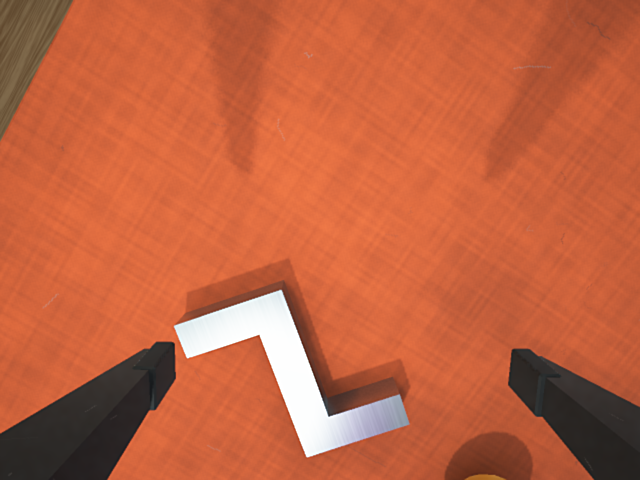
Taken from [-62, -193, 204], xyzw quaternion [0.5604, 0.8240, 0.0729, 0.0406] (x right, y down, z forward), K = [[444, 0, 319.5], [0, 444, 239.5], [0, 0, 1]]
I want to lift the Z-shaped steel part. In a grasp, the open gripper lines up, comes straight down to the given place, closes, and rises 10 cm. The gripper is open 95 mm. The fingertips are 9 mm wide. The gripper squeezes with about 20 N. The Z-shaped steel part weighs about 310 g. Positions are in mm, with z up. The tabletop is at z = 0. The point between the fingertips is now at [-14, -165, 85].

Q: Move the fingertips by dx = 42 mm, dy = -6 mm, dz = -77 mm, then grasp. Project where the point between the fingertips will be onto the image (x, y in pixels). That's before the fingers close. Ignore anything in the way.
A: [287, 365]

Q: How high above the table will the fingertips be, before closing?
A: 7 mm

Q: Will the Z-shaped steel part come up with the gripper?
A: Yes
